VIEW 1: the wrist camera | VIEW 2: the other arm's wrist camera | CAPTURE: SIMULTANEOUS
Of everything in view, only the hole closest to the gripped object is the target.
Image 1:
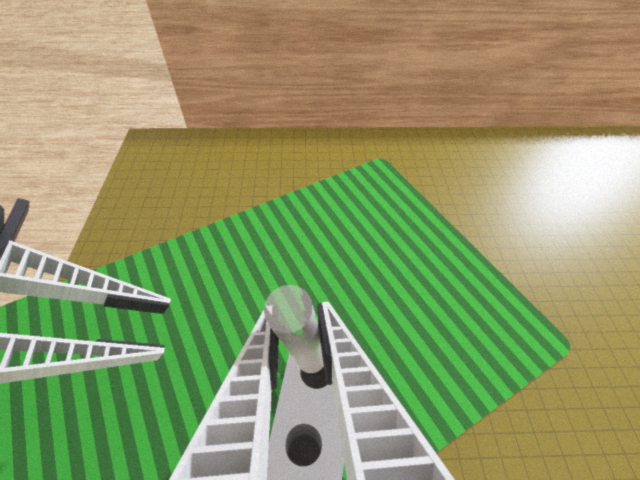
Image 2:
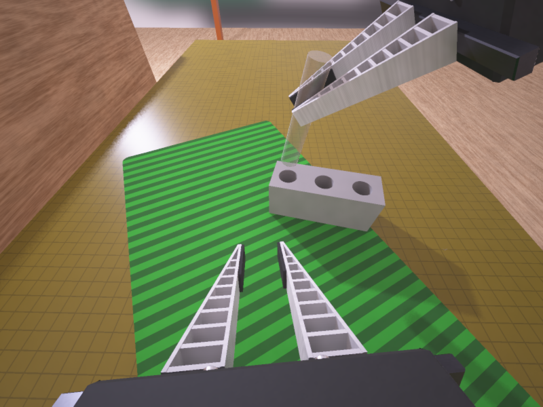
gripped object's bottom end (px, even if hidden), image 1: [311, 357]
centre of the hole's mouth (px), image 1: [316, 371]
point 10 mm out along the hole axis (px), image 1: [316, 366]
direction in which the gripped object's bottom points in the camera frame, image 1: [0.08, 0.49, 0.87]
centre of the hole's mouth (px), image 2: [288, 176]
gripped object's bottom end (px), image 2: [289, 161]
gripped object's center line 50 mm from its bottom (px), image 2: [302, 115]
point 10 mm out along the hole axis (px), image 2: [288, 169]
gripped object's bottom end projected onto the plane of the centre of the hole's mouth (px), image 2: [287, 178]
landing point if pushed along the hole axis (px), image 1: [311, 370]
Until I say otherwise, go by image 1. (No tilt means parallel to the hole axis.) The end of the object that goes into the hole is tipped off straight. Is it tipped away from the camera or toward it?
away
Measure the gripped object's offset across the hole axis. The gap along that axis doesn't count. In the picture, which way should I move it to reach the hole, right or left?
right
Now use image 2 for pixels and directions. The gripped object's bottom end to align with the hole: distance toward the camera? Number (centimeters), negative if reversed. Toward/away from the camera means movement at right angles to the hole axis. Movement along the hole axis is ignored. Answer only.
-0.33
